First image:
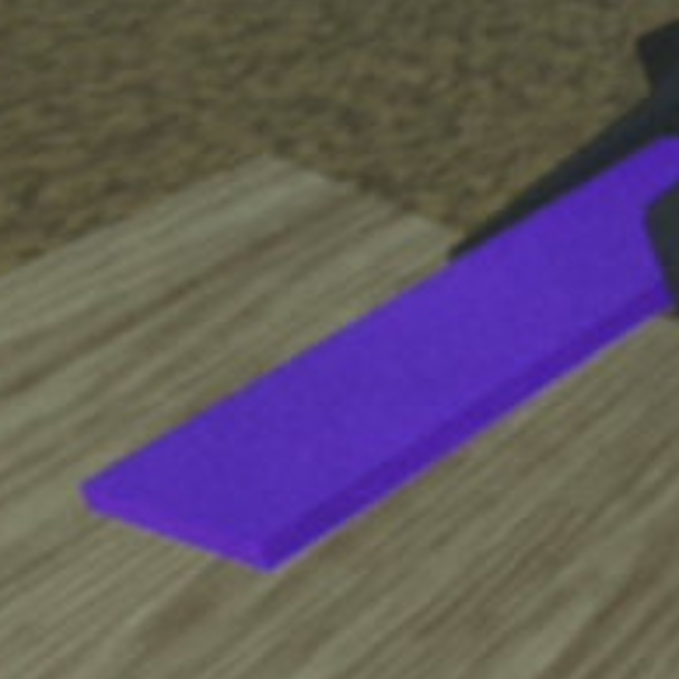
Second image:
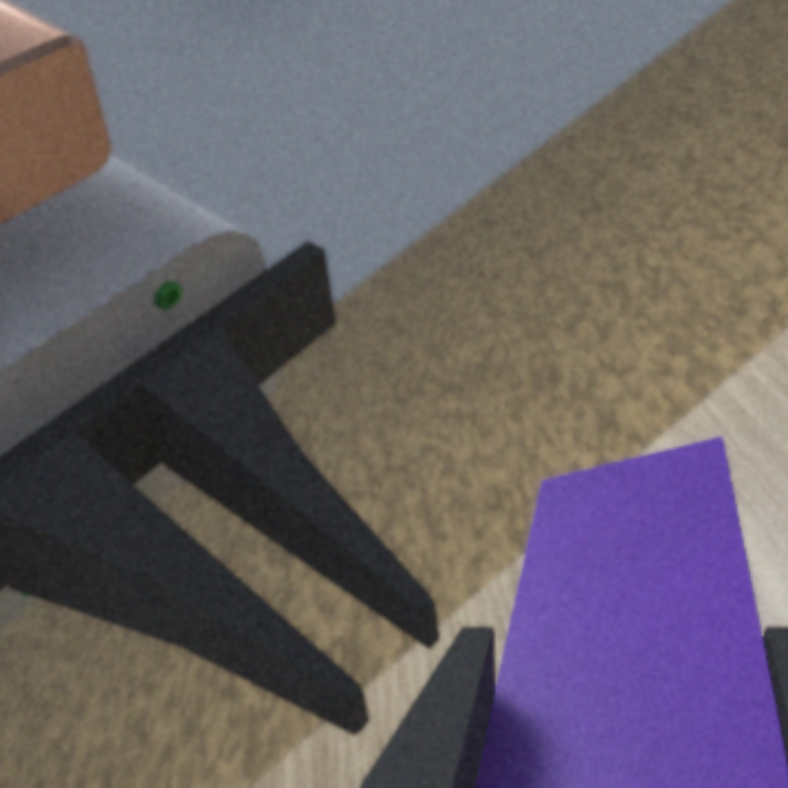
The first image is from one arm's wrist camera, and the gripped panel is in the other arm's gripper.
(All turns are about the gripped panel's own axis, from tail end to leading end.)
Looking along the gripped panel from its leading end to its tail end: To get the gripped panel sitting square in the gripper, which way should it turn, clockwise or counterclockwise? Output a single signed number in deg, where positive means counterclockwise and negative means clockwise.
14
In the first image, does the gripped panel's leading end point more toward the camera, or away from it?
toward
